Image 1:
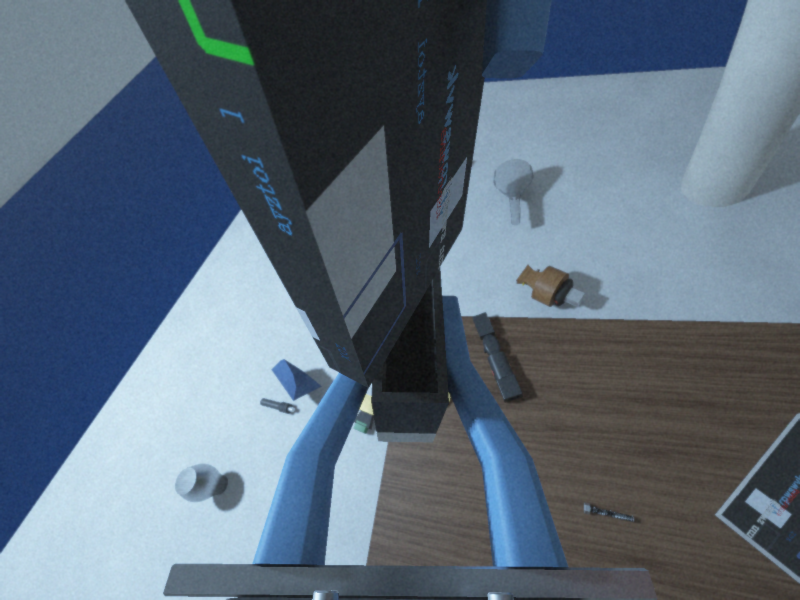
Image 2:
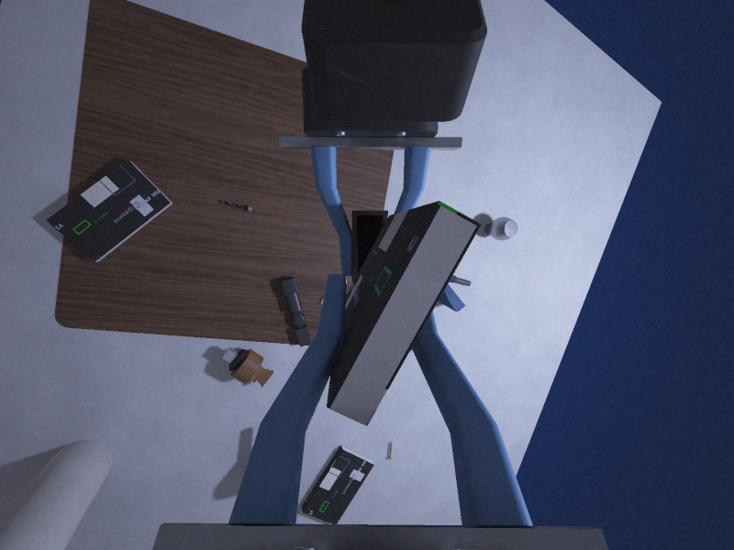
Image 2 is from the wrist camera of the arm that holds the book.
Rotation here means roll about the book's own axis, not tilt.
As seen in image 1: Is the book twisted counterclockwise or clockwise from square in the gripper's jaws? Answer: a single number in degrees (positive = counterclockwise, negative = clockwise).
-28

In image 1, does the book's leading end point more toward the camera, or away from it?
Away

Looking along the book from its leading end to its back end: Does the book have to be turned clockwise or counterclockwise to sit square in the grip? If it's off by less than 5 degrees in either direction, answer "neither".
Clockwise

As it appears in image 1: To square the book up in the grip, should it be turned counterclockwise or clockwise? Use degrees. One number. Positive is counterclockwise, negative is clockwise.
28

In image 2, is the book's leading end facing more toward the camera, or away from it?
Away
